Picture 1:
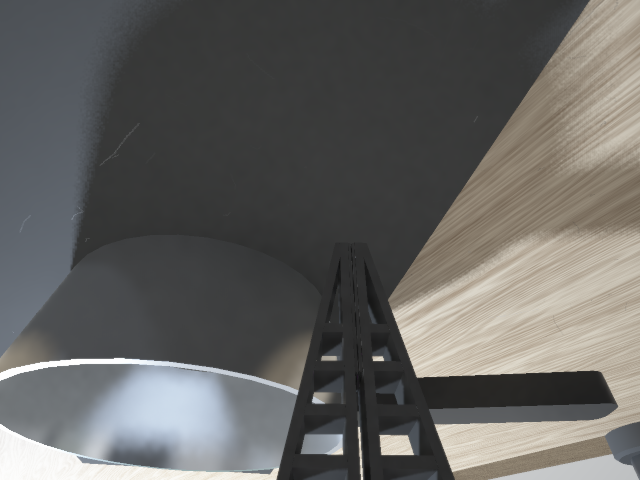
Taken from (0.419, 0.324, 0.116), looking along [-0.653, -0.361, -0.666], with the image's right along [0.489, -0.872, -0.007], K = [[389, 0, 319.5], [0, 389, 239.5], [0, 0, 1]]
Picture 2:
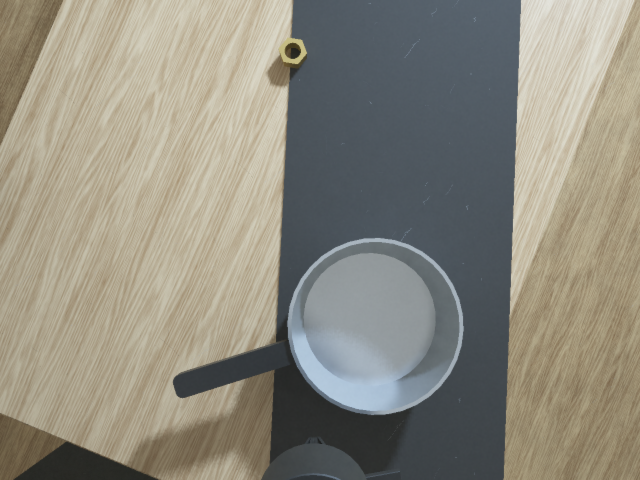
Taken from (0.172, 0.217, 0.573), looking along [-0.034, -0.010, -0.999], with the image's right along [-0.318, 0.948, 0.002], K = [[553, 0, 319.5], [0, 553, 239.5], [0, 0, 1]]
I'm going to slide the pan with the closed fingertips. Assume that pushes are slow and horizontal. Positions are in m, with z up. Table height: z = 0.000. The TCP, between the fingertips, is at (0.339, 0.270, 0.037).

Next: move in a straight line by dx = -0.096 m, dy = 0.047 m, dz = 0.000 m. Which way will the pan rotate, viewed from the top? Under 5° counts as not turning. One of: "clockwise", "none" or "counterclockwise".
counterclockwise

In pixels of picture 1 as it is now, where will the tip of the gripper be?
(139, 343)

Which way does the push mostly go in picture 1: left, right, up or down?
left

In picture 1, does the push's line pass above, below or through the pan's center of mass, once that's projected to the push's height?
Above it

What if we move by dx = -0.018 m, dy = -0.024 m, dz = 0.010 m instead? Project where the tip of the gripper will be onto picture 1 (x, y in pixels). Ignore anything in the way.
(381, 327)

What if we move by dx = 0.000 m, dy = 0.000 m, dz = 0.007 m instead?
(350, 273)

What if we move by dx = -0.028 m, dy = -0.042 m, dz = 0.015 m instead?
(405, 361)

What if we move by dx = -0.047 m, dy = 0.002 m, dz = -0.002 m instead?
(282, 315)

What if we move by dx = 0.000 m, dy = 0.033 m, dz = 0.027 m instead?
(238, 301)

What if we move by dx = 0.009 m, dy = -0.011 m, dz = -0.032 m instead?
(383, 183)
